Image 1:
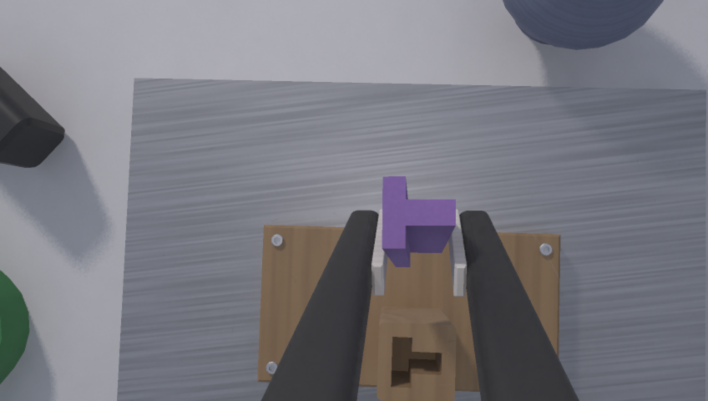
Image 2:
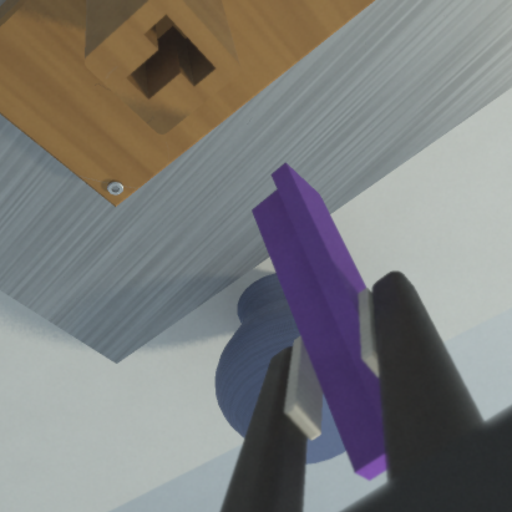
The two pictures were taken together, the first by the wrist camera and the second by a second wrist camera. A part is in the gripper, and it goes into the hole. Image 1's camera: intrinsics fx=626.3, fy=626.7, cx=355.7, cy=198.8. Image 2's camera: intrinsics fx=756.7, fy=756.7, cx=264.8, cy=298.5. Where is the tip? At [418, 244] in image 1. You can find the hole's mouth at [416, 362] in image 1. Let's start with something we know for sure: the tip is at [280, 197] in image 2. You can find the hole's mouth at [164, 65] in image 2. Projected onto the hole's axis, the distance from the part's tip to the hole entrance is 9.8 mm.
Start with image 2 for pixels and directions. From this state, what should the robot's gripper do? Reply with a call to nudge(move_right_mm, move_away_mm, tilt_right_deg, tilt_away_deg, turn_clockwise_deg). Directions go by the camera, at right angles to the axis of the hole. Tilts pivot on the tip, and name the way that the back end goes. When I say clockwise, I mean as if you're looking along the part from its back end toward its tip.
nudge(-17.1, -29.5, -5, -3, 1)
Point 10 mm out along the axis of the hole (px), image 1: [418, 370]
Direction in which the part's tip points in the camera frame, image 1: [0.10, 0.16, 0.98]
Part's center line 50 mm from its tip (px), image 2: [360, 378]
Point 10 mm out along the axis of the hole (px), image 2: [167, 90]
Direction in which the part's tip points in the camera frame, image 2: [-0.25, -0.69, 0.67]
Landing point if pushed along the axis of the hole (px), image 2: [272, 171]
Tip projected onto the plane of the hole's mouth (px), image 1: [417, 244]
